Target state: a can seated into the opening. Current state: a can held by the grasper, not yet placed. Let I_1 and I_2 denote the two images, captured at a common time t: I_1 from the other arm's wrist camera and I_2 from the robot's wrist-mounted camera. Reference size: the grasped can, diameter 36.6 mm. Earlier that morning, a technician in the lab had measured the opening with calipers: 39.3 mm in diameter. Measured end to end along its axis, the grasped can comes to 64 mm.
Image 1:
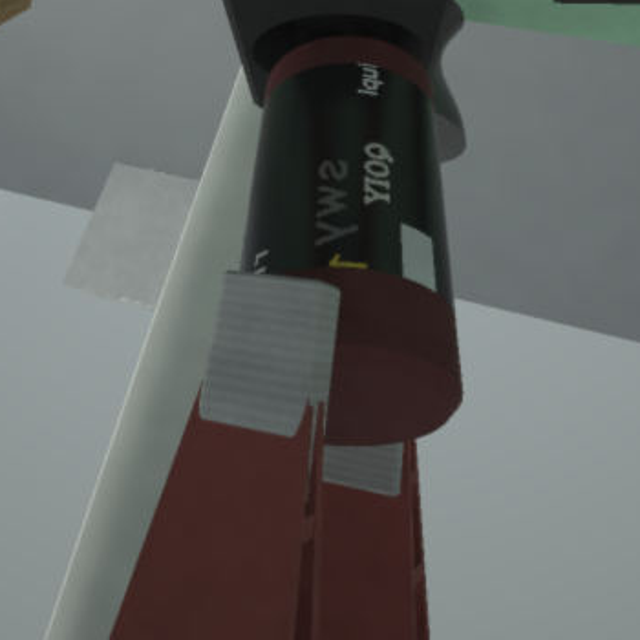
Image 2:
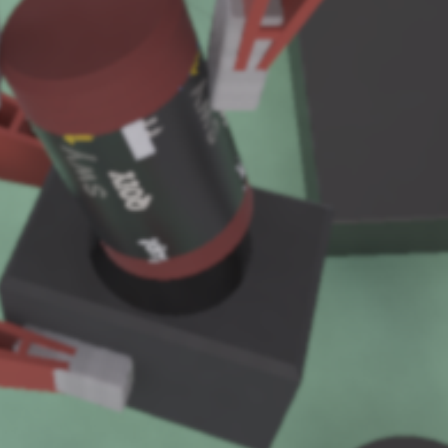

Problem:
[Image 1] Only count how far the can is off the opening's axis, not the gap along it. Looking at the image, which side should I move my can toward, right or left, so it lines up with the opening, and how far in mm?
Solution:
Left, 2.4 mm
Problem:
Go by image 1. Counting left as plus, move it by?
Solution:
2.4 mm
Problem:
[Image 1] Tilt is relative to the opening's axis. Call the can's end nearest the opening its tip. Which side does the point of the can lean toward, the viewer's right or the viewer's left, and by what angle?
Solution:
The viewer's right, 1.9°
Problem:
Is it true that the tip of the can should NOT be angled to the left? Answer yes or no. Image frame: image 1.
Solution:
no
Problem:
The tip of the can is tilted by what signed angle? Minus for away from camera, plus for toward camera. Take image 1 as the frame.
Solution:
-19.5°
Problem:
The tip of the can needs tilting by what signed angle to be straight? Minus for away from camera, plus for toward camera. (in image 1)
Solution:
+19.5°
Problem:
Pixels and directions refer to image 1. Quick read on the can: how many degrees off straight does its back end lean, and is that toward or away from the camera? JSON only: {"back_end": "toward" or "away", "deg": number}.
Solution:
{"back_end": "toward", "deg": 19.5}
